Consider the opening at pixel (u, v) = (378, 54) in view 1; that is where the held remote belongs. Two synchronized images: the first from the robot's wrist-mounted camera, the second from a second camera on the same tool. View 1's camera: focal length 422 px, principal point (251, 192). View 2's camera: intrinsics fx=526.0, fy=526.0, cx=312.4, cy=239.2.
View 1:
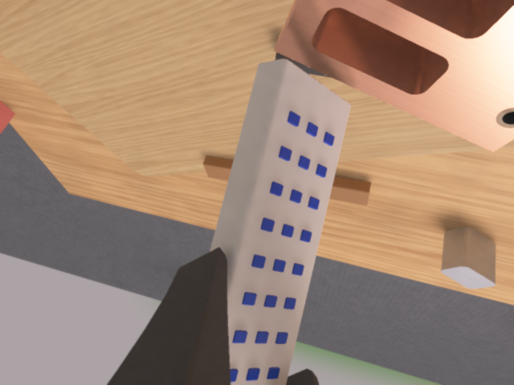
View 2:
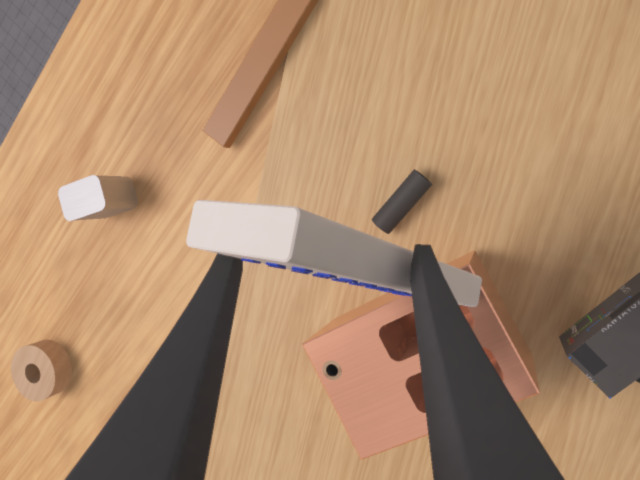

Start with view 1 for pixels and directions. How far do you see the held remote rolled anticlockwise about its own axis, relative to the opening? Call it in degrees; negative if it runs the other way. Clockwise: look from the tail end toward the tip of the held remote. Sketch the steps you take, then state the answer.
Across its tip, its midline runs from (294, 86) to (321, 83)
Matched to the opening, that would run from (302, 90) to (312, 79)
So it's rolled about 34° clockwise
So: -34
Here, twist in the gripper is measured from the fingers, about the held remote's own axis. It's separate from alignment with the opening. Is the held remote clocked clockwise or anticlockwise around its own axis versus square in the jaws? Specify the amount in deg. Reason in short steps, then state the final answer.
Across its tip, its midline runs from (294, 86) to (321, 83)
Square in the fingers, that would run from (296, 88) to (319, 82)
So it's rolled about 10° clockwise
So: Clockwise, 10 degrees
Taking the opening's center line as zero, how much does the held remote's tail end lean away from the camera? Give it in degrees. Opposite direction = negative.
+23
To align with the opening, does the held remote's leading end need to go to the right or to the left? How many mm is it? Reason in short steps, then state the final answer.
Tip at (307, 85), opening at (378, 54)
Gap along the axis ≈ 9.9 mm
Pushed straight in, it lands at (313, 66)
Its miss has a component of 58.9 px to the left
Scale that way ≈ 2.82 px/mm
Offset = 58.9 / 2.82 = 20.9 mm
So: Right, 20.9 mm
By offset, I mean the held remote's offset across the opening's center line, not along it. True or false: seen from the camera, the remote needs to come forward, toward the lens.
True
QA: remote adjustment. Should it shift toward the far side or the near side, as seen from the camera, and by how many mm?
Near side, 12.0 mm
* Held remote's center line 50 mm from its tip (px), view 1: (274, 219)
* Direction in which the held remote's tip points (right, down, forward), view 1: [0.24, -0.96, 0.10]
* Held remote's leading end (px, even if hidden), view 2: (437, 285)
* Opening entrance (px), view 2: (425, 328)
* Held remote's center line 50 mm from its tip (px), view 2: (385, 270)
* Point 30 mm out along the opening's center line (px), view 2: (416, 345)
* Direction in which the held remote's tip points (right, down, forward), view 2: [0.59, 0.18, 0.79]
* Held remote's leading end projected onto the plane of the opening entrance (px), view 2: (440, 282)
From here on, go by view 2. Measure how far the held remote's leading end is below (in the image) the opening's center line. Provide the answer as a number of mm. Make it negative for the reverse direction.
-23.2
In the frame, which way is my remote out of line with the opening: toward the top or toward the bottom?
top
